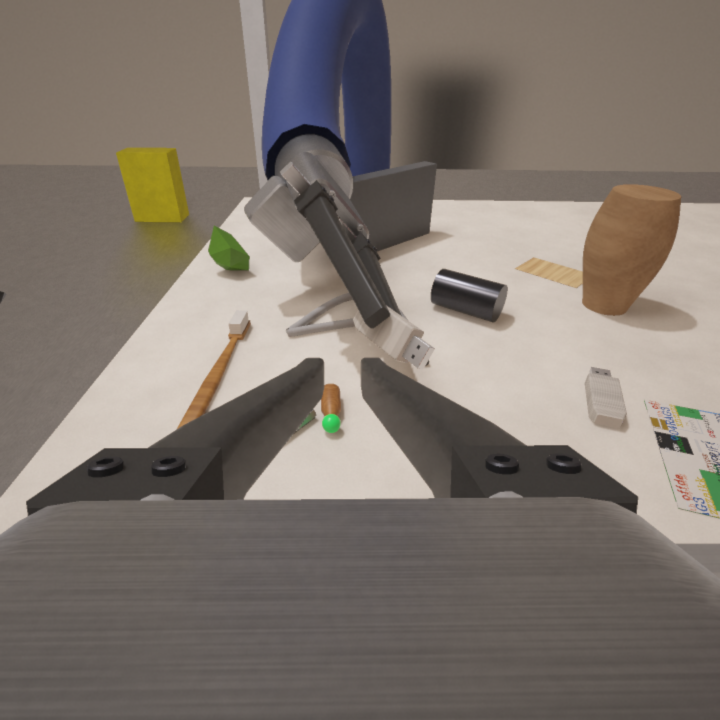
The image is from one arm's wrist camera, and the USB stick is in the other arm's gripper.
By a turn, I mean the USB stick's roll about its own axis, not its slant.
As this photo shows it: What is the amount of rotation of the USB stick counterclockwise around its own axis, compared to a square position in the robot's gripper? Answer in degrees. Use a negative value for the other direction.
18.3
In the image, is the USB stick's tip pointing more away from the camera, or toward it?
Toward
